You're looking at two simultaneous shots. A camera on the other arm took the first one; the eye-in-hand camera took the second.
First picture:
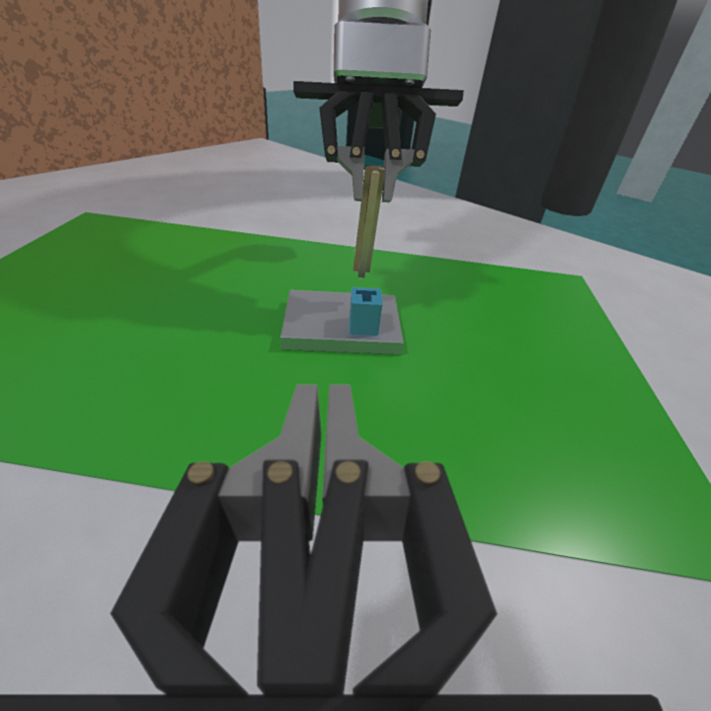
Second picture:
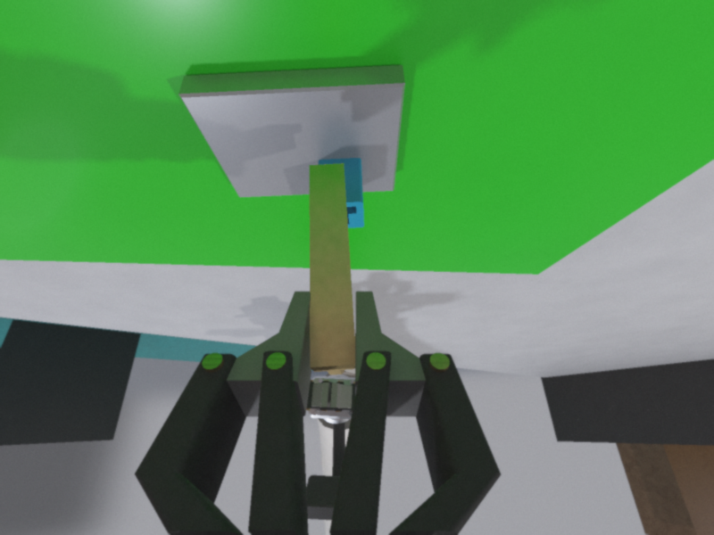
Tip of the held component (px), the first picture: (361, 274)
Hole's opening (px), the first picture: (366, 296)
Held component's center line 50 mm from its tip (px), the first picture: (370, 207)
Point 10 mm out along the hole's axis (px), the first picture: (368, 283)
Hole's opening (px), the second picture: (341, 216)
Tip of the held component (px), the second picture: (328, 174)
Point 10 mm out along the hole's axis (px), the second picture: (341, 234)
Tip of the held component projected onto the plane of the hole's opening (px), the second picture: (328, 173)
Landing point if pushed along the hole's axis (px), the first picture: (361, 274)
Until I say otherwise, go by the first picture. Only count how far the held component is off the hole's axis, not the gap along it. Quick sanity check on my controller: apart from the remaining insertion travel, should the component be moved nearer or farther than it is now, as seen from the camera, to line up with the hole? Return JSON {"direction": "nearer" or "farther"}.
{"direction": "nearer"}
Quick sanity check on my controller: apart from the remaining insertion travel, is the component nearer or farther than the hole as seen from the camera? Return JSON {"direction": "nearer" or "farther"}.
{"direction": "farther"}
